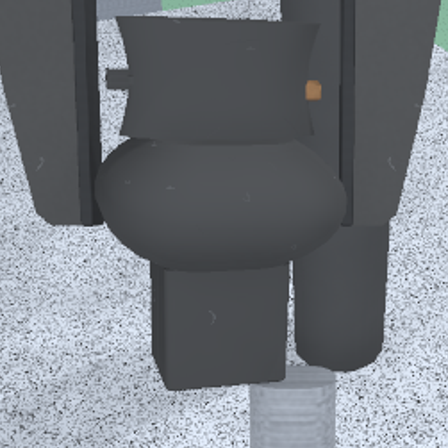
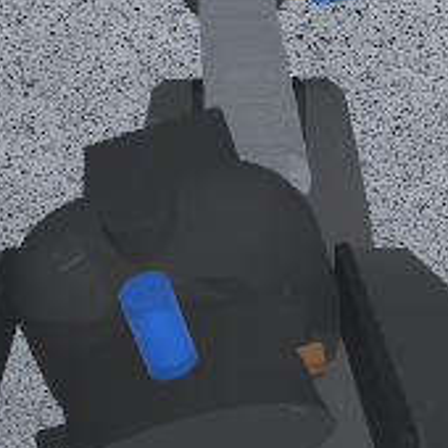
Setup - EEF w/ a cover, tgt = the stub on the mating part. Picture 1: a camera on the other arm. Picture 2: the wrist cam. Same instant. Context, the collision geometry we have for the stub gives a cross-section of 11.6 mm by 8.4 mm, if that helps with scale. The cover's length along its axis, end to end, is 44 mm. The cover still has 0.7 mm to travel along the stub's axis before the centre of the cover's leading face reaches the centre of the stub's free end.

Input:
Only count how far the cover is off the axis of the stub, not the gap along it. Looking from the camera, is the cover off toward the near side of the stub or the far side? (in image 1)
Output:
Far side
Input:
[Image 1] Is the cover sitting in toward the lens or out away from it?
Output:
out
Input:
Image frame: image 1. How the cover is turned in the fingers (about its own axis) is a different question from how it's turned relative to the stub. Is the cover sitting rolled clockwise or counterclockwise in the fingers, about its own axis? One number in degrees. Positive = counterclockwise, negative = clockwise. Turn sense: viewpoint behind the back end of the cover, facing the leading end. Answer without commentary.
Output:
17
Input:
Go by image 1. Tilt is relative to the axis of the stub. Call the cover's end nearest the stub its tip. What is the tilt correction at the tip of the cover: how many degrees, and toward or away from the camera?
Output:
3° toward the camera
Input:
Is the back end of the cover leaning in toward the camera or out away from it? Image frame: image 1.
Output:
toward
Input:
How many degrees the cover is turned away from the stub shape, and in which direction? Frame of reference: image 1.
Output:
17° counterclockwise
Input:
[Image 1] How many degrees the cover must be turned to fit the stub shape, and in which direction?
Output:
17° clockwise
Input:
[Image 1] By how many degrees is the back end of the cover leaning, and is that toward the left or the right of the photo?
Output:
2°, toward the right.
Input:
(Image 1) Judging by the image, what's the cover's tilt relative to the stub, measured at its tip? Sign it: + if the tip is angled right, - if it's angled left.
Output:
-2°
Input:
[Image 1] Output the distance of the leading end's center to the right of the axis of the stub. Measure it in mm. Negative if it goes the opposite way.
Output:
-10.1
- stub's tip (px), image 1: (292, 376)
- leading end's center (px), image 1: (217, 367)
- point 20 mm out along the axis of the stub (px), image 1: (292, 228)
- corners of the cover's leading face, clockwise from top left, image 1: (150, 353), (261, 344), (286, 381), (166, 392)
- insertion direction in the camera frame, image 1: [0.00, 0.94, 0.34]
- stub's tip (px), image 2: (259, 181)
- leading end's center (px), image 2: (168, 171)
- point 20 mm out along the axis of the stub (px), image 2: (272, 282)
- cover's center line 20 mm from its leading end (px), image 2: (177, 280)
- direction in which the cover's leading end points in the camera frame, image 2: [-0.06, -0.40, 0.91]
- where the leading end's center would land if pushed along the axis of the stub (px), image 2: (168, 168)
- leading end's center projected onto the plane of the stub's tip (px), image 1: (217, 371)
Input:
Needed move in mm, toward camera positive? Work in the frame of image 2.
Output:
-2.3 mm
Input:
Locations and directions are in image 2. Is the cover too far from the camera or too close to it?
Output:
Too close to the camera, by 2.3 mm.
